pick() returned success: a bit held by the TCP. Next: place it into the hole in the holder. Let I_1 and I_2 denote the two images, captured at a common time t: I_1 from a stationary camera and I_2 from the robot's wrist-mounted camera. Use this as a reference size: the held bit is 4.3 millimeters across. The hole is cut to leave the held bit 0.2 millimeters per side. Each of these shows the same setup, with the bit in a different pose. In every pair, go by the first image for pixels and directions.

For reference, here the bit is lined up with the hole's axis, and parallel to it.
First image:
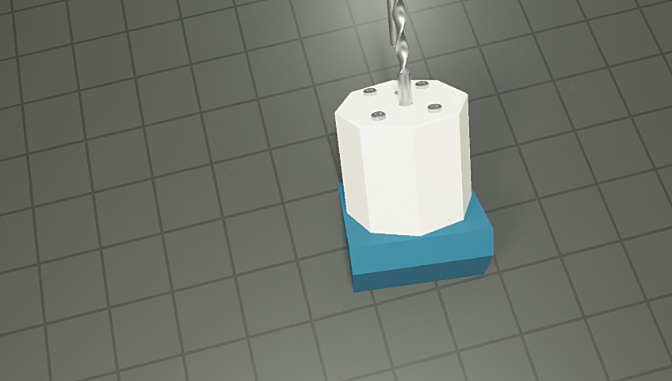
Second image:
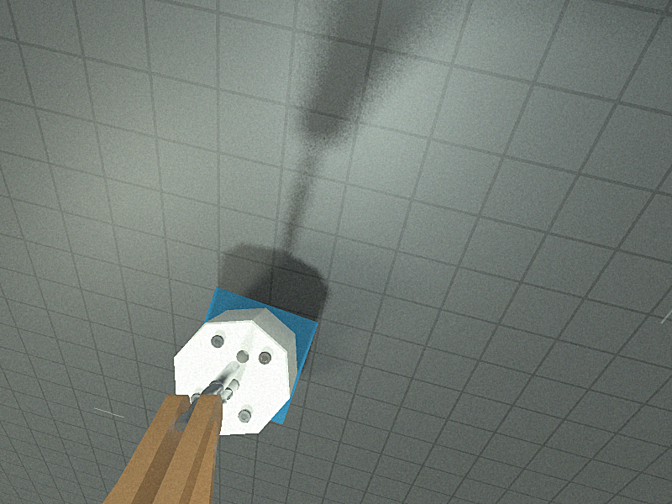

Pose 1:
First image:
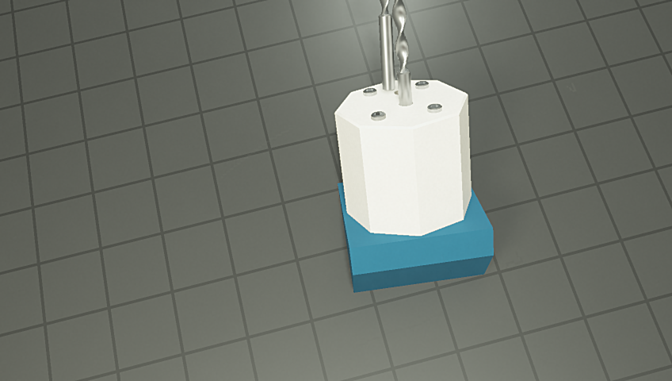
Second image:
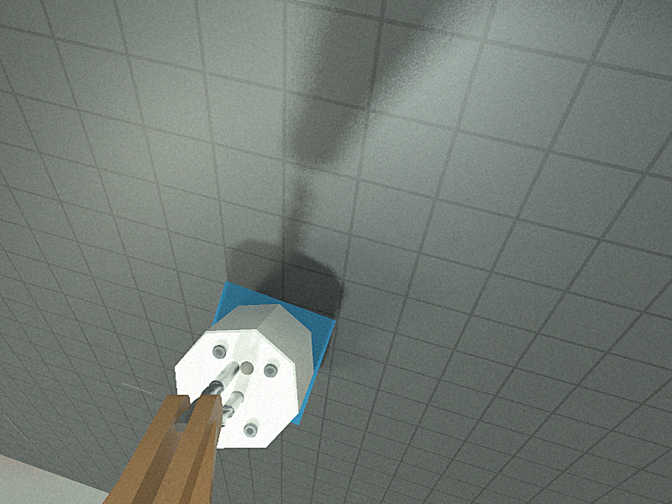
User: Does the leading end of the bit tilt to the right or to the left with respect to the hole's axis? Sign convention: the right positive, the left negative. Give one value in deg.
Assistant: -2
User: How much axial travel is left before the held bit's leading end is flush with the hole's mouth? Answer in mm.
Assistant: 2 mm

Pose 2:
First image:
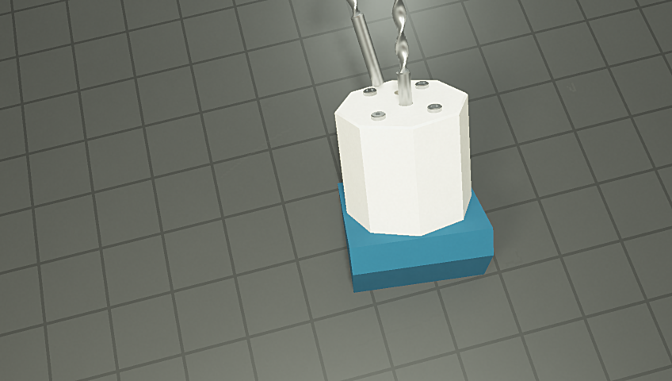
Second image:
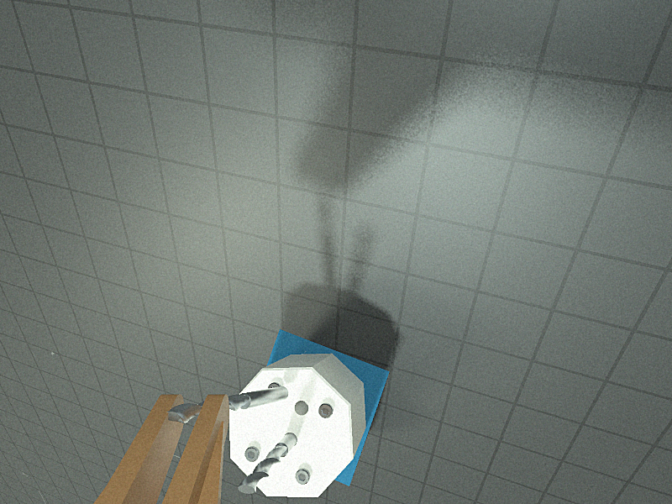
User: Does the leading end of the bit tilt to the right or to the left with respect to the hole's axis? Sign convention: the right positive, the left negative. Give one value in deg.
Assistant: 12
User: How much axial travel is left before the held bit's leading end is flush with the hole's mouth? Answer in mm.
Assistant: 3 mm

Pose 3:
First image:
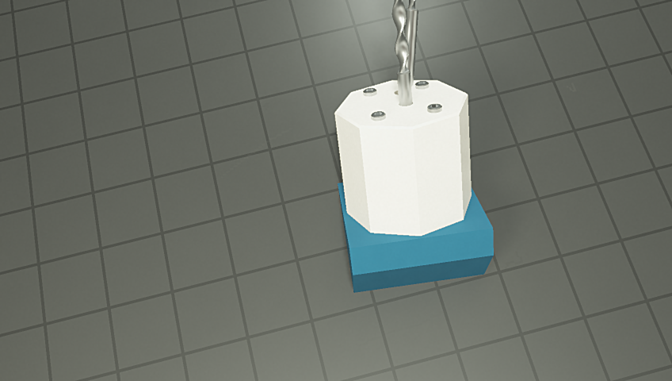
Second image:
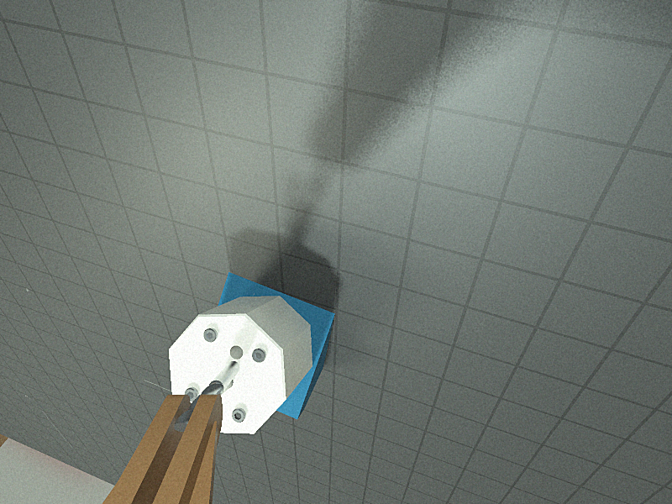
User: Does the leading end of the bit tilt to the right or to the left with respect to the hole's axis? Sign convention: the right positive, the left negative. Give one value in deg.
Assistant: -8
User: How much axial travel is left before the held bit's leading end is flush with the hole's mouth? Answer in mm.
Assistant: 3 mm

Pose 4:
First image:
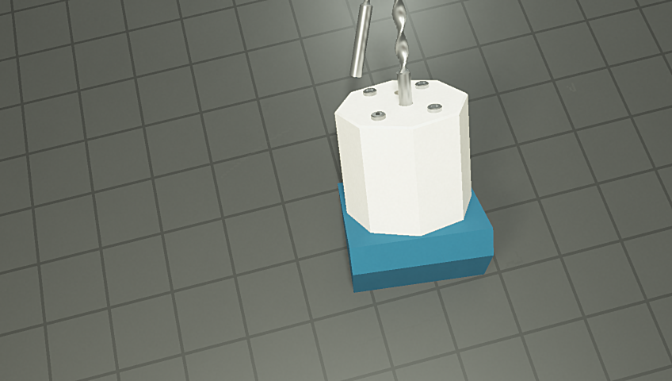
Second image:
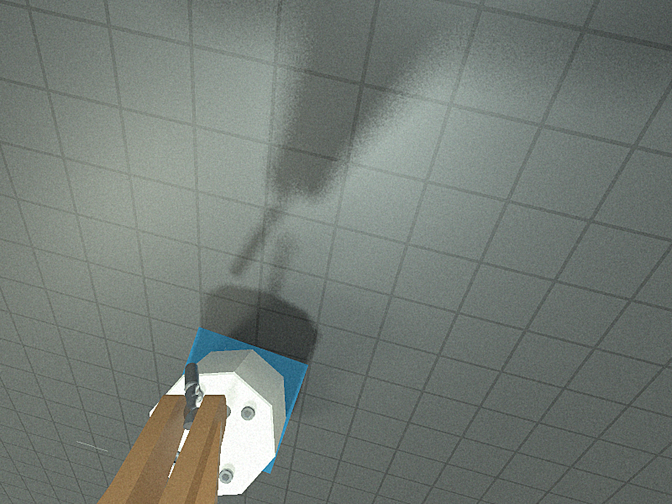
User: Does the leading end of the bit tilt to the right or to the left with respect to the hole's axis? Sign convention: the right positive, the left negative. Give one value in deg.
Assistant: -14
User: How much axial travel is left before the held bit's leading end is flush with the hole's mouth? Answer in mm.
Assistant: 4 mm

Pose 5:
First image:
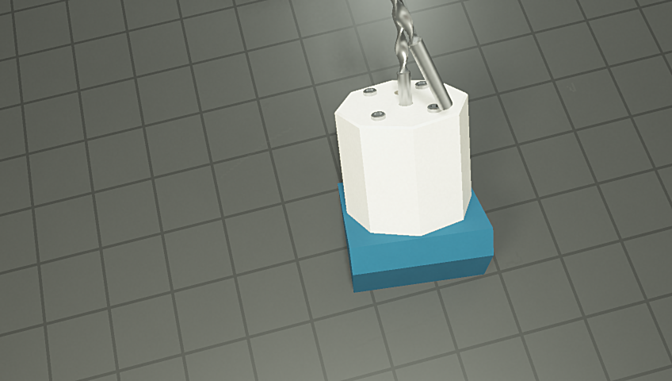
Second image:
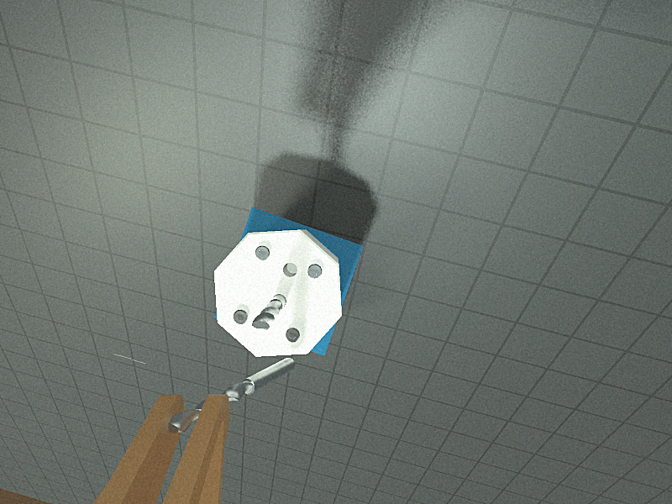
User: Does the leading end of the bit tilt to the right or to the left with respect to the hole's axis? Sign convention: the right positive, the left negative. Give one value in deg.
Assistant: 20
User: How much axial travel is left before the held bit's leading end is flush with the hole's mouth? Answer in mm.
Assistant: 4 mm
